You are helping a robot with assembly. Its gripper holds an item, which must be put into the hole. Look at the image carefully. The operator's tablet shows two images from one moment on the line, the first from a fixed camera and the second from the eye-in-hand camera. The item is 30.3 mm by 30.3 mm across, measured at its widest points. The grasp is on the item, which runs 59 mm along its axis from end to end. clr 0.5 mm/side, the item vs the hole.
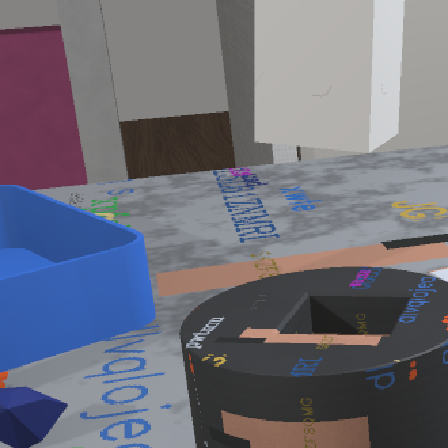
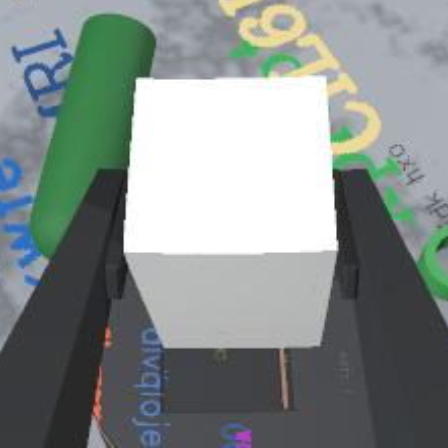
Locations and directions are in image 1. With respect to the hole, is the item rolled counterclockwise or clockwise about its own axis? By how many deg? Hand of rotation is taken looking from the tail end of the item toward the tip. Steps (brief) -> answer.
Across its tip, its midline runs from (275, 132) to (384, 142)
Matched to the hole, that would run from (274, 132) to (384, 142)
So it's rolled about 2° clockwise
Answer: 2 degrees clockwise
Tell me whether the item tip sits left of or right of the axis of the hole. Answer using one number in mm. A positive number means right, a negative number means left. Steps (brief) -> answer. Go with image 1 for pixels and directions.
Tip at (329, 137), hole at (346, 312)
Gap along the axis ≈ 50.6 mm
Pushed straight in, it lands at (344, 314)
Its miss has a component of 1.8 px left
Scale that way ≈ 3.52 px/mm
Offset = 1.8 / 3.52 = 0.5 mm
Answer: -0.5
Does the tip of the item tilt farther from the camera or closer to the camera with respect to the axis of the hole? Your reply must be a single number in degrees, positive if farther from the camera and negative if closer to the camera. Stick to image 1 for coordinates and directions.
-1
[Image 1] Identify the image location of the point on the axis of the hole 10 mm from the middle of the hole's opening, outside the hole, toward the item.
(343, 279)
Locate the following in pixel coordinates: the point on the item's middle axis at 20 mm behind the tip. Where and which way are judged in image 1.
(331, 60)
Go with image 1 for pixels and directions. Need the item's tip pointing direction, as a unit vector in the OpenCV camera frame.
[-0.06, 0.94, 0.34]
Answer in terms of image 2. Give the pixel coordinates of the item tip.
(241, 280)
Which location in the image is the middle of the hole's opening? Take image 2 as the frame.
(227, 352)
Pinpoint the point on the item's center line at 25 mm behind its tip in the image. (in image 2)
(237, 239)
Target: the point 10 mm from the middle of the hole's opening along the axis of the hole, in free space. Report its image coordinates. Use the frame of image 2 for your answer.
(229, 341)
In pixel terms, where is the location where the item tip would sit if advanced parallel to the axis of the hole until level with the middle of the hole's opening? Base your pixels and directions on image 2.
(227, 347)
